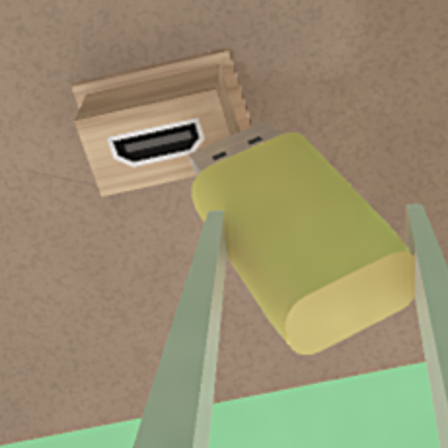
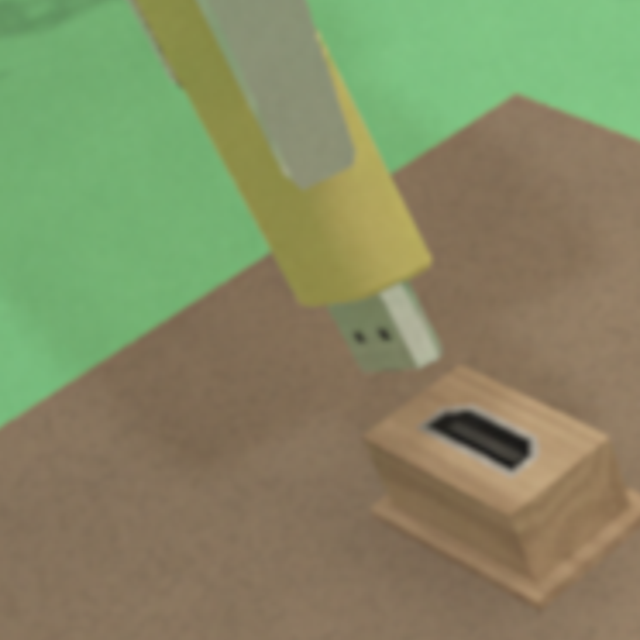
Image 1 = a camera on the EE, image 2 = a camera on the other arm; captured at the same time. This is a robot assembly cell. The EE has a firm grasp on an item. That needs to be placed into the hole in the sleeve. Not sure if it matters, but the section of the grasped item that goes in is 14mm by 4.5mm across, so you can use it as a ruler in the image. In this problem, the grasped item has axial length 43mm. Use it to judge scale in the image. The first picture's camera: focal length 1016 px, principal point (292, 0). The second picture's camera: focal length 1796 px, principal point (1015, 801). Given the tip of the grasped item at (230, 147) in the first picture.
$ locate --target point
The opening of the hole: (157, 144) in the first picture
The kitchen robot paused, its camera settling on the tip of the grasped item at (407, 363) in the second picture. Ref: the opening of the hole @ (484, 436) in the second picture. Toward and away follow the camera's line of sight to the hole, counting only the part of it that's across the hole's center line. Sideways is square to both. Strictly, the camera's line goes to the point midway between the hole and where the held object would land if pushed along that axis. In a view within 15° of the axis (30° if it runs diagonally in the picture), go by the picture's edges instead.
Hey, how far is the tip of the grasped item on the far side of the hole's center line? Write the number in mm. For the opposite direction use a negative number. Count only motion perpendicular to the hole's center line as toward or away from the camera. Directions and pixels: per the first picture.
-4.0
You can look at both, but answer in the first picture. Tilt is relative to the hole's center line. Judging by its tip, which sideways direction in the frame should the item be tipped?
Right
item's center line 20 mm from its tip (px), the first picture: (280, 210)
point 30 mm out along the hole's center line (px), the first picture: (130, 248)
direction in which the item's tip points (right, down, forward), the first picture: [-0.42, -0.34, 0.84]
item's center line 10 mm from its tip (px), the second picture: (362, 277)
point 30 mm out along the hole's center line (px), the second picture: (387, 194)
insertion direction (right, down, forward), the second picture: [0.08, 0.62, 0.78]
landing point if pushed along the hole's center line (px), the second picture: (419, 392)
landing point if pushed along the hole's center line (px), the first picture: (231, 135)
